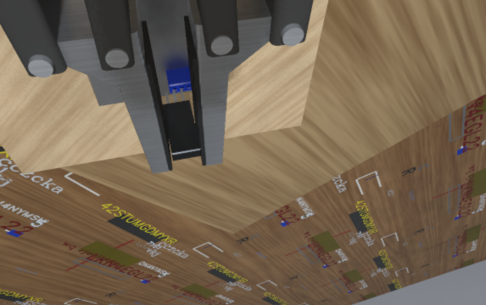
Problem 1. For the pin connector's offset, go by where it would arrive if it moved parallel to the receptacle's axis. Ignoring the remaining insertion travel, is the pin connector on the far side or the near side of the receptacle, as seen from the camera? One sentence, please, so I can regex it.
It is on the near side.

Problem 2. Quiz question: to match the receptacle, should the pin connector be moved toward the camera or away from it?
Away from it

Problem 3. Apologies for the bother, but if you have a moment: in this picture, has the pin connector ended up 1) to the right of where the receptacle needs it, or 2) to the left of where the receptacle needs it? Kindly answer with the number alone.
2

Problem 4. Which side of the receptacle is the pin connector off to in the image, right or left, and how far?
Left, 3 mm
